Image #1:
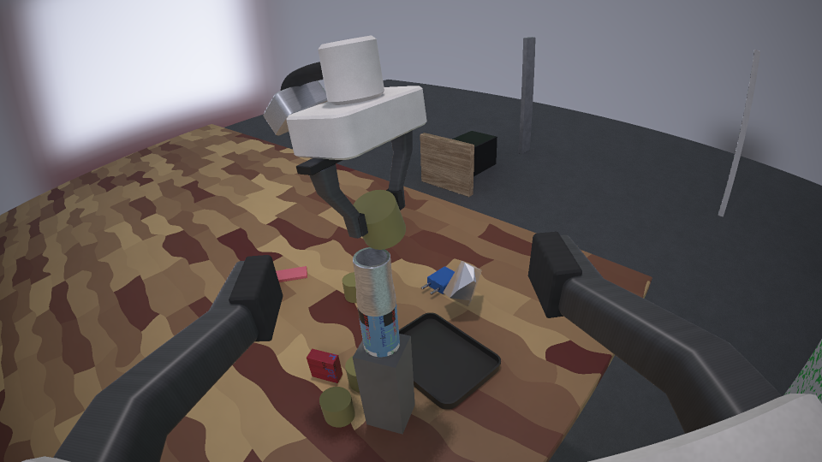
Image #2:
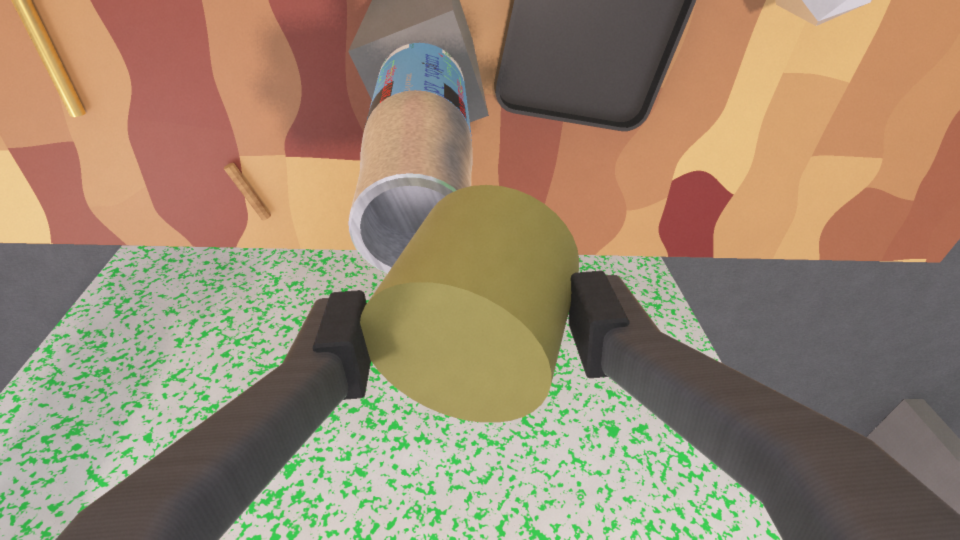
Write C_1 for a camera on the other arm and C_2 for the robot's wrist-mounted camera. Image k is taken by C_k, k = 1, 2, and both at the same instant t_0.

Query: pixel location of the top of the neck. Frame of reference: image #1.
(371, 256)

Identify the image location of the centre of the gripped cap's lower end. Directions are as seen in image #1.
(384, 232)

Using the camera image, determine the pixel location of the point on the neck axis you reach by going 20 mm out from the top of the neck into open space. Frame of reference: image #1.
(369, 235)

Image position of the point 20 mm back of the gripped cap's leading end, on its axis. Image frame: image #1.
(377, 216)

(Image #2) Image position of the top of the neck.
(412, 231)

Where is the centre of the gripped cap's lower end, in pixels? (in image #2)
(498, 255)

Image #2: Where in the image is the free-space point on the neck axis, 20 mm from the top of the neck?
(409, 284)

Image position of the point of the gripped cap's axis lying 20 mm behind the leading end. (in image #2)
(471, 315)

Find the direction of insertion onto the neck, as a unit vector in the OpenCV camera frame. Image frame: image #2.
[-0.07, -0.63, 0.78]

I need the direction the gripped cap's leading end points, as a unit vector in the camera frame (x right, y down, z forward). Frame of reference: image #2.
[0.29, -0.62, 0.73]

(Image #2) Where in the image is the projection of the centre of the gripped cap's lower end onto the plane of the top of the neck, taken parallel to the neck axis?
(493, 224)

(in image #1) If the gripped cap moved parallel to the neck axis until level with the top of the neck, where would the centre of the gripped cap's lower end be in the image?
(385, 245)

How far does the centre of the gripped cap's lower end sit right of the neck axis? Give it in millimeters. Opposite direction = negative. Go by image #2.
19.8

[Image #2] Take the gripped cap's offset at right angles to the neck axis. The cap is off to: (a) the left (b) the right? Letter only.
b

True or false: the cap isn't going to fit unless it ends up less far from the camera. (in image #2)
False

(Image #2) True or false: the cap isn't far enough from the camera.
True

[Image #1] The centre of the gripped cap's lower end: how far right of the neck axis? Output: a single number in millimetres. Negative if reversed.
12.8

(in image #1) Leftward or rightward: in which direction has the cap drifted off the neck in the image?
Rightward
